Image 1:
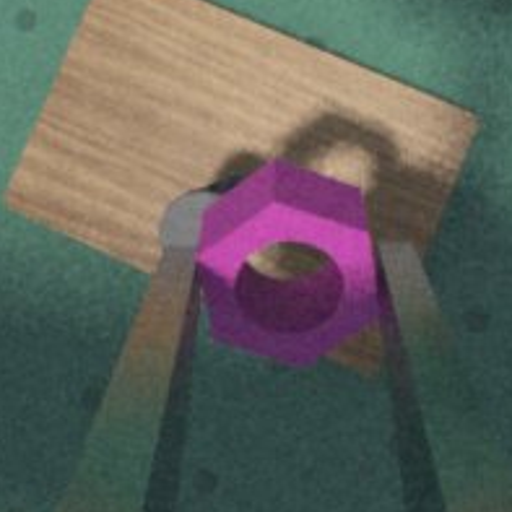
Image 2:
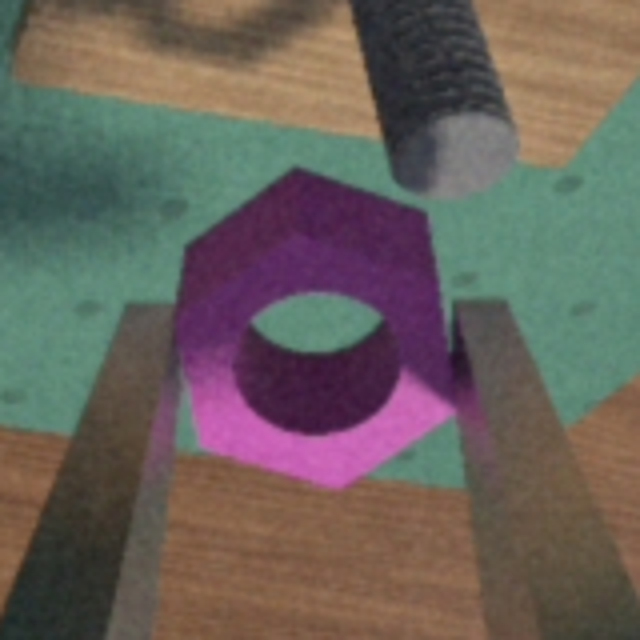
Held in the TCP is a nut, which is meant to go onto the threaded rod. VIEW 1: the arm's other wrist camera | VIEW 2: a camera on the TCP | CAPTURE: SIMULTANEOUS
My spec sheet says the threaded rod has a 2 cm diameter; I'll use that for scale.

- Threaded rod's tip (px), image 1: (198, 234)
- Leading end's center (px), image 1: (288, 237)
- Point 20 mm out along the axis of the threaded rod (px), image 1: (174, 247)
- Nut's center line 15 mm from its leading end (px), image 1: (289, 281)
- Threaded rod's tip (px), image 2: (456, 160)
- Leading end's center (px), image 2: (316, 287)
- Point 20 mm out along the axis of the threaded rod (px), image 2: (490, 278)
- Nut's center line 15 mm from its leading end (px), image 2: (317, 355)
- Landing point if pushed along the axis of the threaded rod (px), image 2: (298, 188)
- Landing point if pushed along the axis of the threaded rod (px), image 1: (298, 226)

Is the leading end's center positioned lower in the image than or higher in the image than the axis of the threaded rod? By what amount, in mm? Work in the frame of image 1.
Higher, 2.0 mm

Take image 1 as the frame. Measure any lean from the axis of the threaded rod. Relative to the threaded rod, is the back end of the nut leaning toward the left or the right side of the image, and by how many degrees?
Toward the right side, 8 degrees

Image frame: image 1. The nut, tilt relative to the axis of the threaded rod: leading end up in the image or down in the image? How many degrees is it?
Up, 25°

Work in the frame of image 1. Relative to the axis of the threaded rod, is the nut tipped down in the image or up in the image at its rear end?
Down
